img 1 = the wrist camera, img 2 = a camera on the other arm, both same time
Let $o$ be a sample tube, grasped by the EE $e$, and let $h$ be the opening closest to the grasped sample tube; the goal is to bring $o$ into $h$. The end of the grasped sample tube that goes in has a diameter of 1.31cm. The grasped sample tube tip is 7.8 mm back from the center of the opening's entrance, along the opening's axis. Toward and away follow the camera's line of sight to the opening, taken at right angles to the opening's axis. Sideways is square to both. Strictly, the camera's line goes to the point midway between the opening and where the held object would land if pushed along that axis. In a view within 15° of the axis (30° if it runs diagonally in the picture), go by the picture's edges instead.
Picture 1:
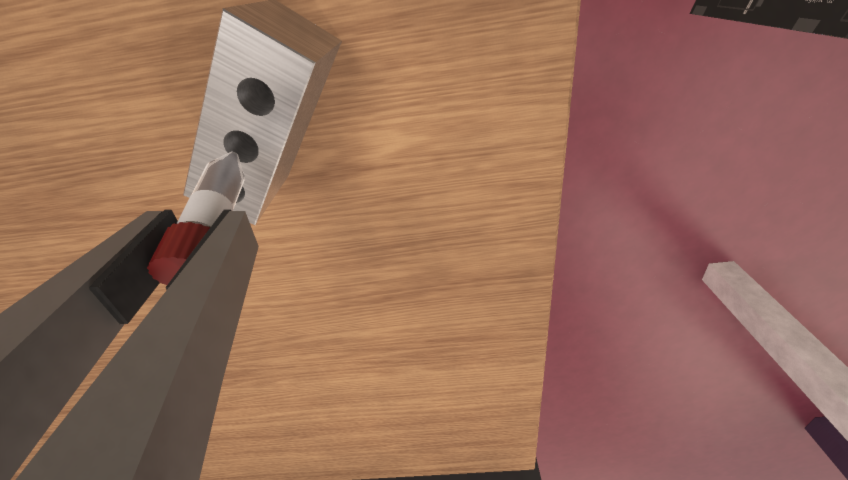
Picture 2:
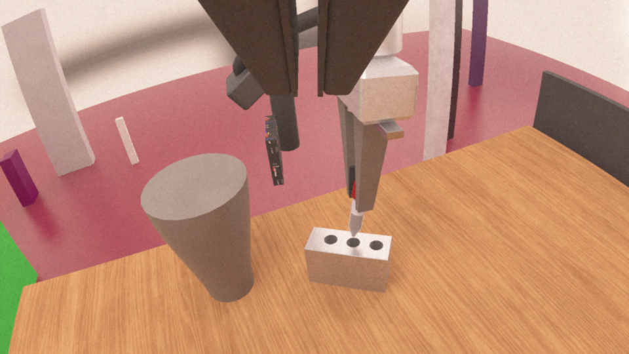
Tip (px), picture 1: (233, 155)
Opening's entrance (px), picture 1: (241, 147)
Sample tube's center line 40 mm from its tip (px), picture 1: (200, 230)
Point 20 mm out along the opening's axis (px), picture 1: (218, 168)
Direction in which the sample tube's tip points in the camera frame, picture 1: [-0.08, -0.75, 0.65]
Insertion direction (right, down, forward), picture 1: [0.00, -0.60, 0.80]
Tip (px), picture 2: (353, 236)
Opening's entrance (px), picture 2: (353, 242)
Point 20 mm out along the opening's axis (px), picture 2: (352, 227)
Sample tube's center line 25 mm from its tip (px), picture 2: (357, 214)
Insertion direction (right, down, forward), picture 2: [0.10, 0.82, 0.57]
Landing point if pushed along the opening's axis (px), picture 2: (353, 242)
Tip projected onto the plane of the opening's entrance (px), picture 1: (241, 147)
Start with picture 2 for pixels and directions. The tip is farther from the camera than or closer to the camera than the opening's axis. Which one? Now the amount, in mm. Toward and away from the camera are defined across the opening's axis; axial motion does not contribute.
Farther, 0.3 mm
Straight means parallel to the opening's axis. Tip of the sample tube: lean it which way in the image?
Right
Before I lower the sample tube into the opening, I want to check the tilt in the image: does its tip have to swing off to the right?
Yes
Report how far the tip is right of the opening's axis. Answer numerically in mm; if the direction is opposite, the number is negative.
0.0
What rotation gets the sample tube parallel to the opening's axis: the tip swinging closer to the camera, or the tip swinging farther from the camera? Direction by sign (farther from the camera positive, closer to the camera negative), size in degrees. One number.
8.5
